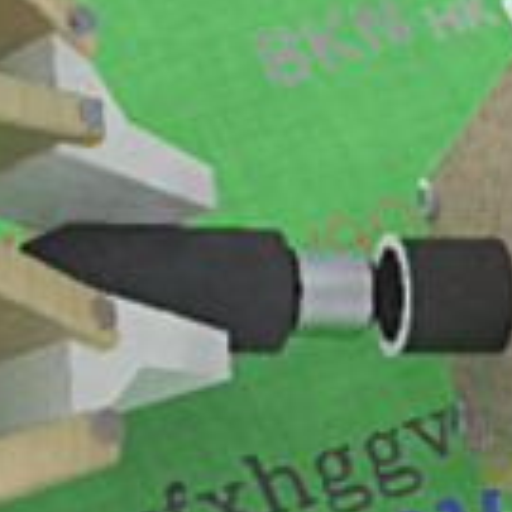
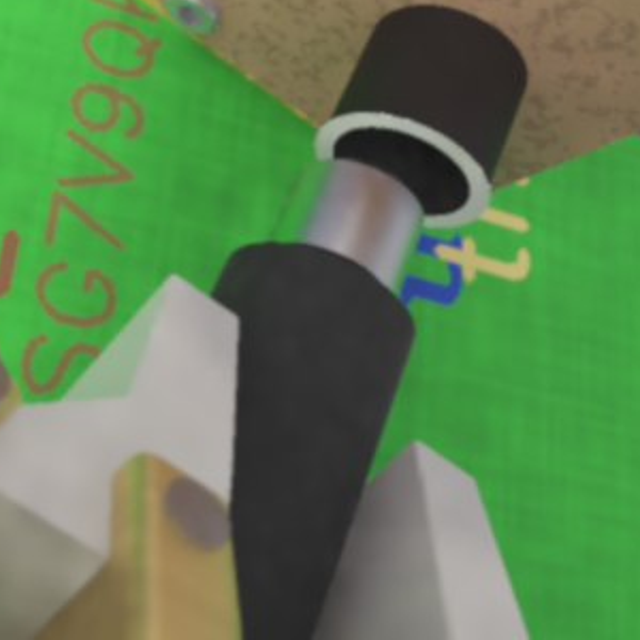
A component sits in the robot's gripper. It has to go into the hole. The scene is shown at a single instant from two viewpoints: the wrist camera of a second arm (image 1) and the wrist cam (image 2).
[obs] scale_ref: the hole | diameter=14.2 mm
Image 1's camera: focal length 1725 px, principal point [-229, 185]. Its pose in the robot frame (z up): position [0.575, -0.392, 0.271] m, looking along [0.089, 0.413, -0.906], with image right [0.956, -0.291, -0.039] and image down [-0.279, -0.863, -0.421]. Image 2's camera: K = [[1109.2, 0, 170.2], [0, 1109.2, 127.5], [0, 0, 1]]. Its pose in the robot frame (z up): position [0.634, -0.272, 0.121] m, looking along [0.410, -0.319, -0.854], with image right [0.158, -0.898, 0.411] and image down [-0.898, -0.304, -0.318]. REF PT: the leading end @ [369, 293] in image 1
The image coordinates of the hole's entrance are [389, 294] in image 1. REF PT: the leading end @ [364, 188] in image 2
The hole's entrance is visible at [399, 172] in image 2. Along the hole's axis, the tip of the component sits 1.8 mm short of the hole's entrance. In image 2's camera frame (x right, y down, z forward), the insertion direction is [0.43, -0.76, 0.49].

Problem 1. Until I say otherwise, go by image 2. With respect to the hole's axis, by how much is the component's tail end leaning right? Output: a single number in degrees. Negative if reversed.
1
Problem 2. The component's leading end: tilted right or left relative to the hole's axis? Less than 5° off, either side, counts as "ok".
ok
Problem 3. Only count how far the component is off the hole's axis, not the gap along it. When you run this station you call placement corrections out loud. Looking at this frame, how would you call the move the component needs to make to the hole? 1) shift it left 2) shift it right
2
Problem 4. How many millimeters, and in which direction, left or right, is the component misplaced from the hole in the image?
2.6 mm, left
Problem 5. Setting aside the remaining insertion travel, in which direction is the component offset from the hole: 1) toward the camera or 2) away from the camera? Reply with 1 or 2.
2
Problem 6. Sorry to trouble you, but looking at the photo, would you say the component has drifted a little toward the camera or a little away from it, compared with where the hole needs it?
away
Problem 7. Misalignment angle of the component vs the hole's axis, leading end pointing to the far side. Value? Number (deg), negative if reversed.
3
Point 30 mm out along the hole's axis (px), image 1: [180, 293]
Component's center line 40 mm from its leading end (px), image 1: [97, 286]
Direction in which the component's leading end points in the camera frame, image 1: [1.00, 0.03, 0.01]
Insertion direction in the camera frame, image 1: [1.00, 0.01, -0.05]
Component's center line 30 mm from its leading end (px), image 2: [254, 457]
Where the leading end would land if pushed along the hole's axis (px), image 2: [370, 174]
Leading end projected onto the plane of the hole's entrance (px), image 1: [382, 293]
